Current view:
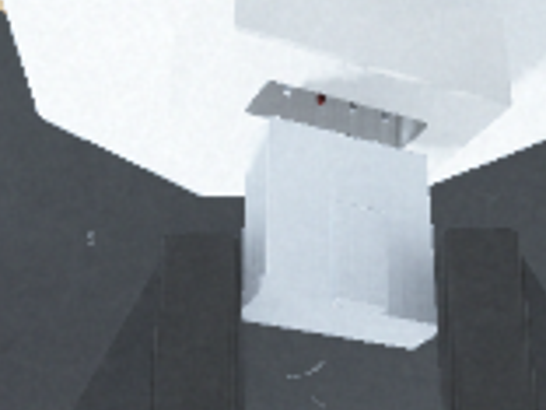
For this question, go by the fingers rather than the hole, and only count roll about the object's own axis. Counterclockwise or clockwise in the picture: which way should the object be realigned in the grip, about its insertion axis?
counterclockwise
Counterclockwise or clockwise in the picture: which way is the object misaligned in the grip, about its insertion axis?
clockwise
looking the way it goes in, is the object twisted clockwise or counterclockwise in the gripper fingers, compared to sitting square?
clockwise
